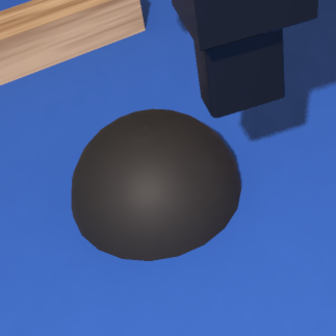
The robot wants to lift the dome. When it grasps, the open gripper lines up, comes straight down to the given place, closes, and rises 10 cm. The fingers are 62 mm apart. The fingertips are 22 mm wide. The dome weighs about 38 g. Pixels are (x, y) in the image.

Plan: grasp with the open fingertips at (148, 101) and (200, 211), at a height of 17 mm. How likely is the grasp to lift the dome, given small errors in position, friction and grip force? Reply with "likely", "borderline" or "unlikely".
borderline
